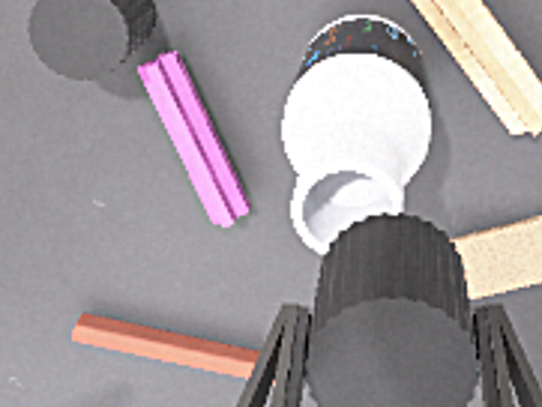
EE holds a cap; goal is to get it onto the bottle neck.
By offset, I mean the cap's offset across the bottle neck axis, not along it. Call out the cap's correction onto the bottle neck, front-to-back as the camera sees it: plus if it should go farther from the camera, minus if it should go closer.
-7 mm
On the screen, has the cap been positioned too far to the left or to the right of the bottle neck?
It has been positioned too far to the right.
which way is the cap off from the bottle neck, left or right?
right
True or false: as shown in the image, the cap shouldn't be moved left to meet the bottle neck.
False
